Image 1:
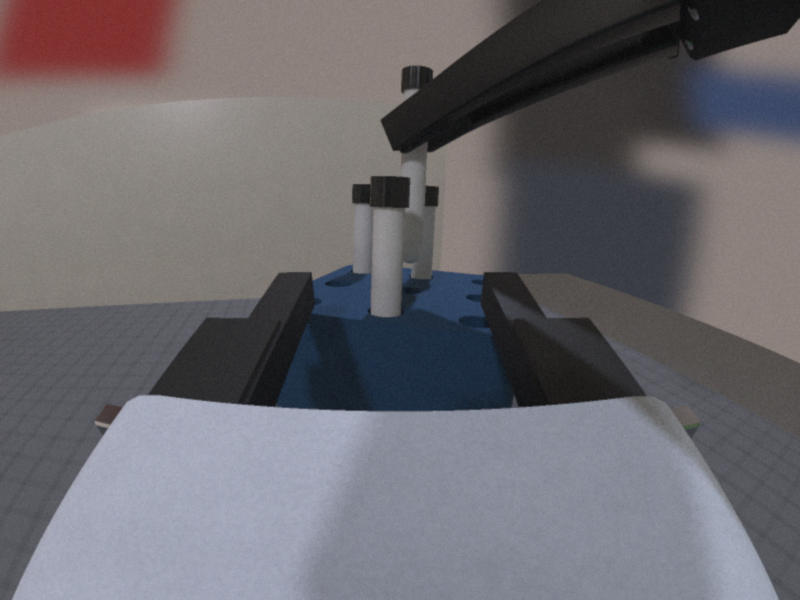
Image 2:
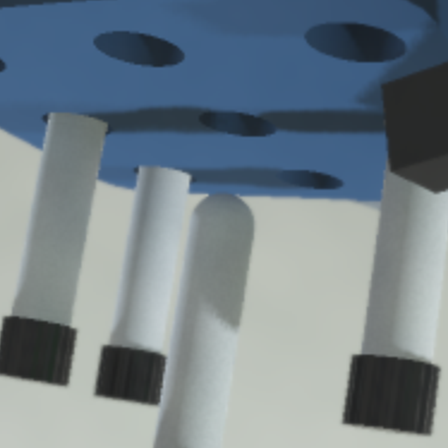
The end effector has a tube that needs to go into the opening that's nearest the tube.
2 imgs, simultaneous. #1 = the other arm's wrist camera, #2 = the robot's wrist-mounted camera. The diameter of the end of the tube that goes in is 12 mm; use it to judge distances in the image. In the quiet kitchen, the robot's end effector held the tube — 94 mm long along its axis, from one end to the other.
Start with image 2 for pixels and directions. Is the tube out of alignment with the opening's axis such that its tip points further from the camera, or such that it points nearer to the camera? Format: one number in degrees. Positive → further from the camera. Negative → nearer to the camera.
0
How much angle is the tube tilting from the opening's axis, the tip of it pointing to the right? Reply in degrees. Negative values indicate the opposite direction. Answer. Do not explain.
0
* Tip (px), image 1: (409, 263)
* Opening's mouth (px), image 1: (406, 290)
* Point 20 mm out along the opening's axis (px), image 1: (408, 250)
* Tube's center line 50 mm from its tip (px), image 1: (413, 158)
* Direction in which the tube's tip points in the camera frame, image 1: [-0.04, 0.96, 0.27]
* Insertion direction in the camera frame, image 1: [-0.04, 0.96, 0.27]
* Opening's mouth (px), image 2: (237, 124)
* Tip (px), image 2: (227, 194)
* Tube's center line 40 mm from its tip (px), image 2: (192, 412)
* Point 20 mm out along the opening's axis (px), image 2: (220, 228)
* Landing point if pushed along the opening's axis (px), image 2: (238, 123)
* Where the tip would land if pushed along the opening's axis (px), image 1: (407, 290)
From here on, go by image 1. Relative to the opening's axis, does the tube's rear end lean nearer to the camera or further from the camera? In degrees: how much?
0°
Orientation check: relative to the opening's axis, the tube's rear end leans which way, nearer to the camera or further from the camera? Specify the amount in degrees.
0°
